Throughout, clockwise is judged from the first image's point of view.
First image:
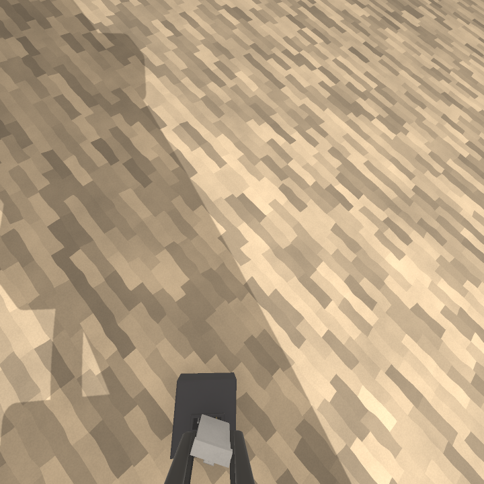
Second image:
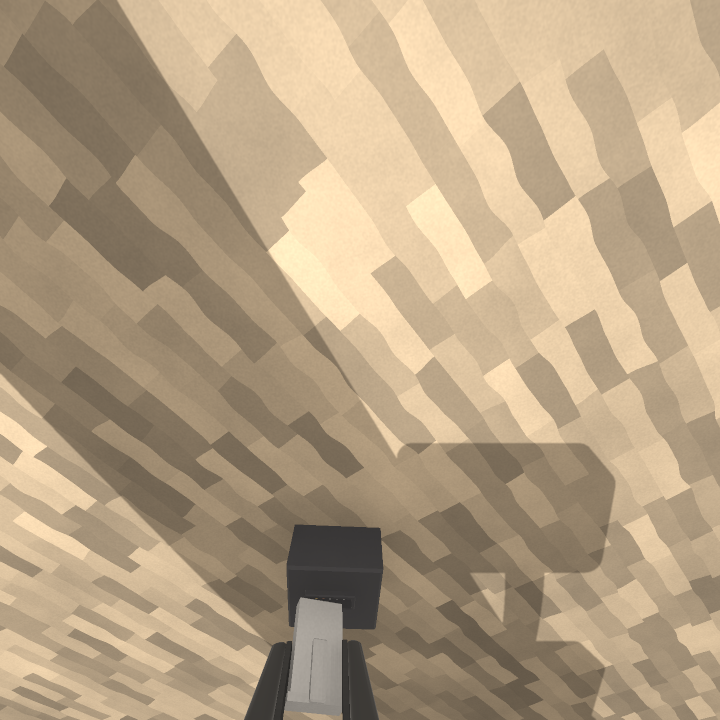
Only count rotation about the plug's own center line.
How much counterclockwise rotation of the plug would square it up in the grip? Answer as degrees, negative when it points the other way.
16

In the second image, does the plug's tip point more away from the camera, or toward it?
Away
